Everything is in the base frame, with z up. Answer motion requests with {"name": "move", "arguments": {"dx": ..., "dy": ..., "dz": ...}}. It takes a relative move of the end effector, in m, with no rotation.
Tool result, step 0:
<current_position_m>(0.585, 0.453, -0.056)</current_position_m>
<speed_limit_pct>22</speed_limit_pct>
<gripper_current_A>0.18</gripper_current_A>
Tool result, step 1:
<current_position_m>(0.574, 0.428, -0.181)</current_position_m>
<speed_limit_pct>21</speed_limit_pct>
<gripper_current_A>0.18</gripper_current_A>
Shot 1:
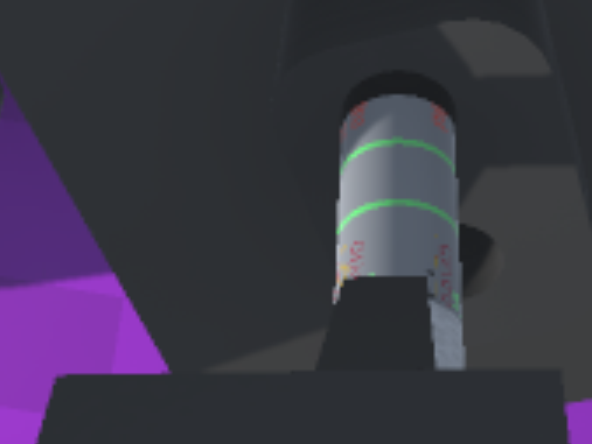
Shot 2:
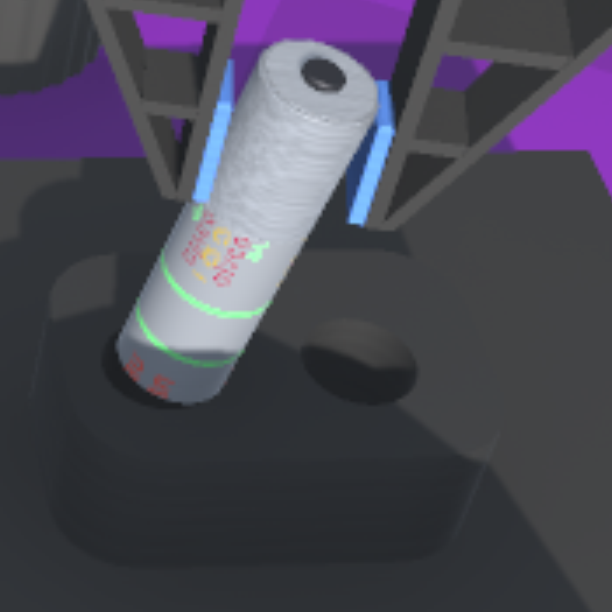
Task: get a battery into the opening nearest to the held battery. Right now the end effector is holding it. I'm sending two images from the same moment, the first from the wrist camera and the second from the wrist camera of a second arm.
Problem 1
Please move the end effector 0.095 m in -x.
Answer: {"name": "move", "arguments": {"dx": -0.095, "dy": 0.000, "dz": 0.000}}
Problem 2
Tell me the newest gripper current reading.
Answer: 0.18 A
